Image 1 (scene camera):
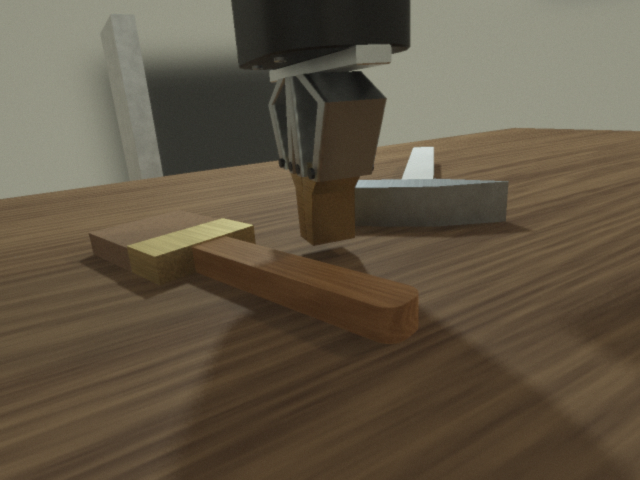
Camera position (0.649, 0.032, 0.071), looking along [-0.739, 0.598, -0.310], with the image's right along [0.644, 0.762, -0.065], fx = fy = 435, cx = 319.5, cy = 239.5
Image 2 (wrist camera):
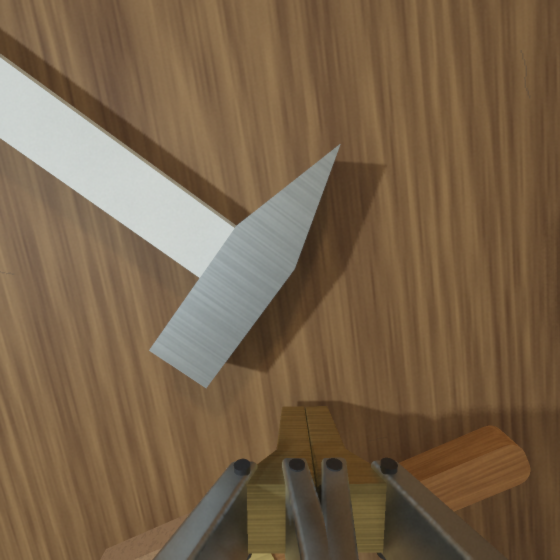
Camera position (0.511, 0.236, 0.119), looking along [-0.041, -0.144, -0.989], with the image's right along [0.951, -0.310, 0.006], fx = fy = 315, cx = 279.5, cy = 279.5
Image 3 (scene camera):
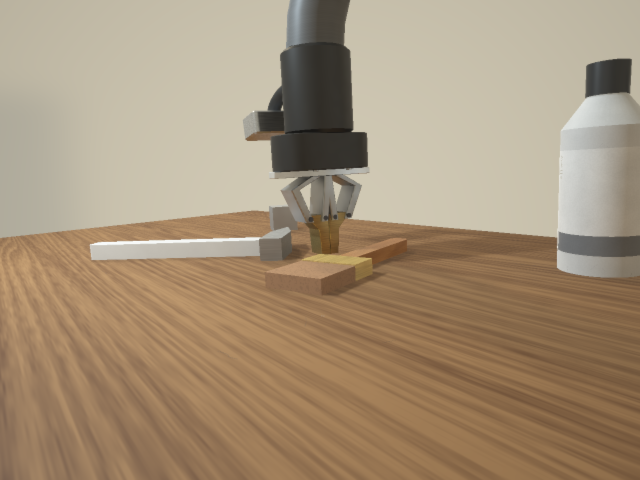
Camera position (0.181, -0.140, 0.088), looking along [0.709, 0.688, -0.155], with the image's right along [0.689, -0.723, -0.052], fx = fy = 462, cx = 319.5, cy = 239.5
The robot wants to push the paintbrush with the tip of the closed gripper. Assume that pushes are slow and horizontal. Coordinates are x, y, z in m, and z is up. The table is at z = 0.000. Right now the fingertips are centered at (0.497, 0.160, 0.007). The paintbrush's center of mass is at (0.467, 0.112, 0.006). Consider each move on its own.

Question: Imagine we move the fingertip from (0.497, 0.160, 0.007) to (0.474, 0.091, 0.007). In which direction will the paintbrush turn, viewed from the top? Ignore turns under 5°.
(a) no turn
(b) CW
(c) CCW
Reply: b

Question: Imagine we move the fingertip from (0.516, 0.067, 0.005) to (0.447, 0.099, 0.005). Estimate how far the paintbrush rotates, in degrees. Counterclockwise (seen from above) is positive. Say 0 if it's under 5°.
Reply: -19

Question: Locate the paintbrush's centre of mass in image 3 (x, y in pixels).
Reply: (343, 264)

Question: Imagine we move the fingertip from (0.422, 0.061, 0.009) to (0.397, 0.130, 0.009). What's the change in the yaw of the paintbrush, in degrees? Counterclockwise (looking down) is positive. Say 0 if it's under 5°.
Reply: -34

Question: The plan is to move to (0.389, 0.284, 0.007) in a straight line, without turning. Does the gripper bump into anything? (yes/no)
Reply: yes

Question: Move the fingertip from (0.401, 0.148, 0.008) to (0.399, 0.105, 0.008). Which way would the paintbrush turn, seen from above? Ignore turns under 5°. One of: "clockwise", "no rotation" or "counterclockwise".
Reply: counterclockwise

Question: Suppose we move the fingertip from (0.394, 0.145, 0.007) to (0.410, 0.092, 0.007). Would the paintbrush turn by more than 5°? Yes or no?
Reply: Yes

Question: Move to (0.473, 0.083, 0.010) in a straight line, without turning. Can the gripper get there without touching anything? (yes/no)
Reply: no

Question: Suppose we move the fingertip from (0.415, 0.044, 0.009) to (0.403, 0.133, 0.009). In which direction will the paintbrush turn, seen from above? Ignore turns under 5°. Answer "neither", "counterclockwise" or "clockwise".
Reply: clockwise

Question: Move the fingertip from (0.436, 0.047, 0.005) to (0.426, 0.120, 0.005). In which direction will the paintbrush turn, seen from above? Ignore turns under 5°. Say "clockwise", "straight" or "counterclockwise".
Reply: clockwise

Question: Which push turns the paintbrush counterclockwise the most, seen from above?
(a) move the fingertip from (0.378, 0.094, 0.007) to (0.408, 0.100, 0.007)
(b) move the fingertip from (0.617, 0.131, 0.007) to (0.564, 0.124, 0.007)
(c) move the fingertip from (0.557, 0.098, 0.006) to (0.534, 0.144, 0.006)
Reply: (c)

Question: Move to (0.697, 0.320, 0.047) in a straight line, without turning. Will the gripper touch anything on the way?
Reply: No.

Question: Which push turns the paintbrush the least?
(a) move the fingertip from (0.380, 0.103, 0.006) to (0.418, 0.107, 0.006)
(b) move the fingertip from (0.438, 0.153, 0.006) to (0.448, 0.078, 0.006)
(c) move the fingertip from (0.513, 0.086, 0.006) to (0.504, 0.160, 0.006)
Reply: (a)

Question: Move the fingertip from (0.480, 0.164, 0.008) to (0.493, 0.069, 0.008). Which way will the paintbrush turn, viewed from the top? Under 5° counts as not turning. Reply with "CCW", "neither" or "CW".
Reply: CW
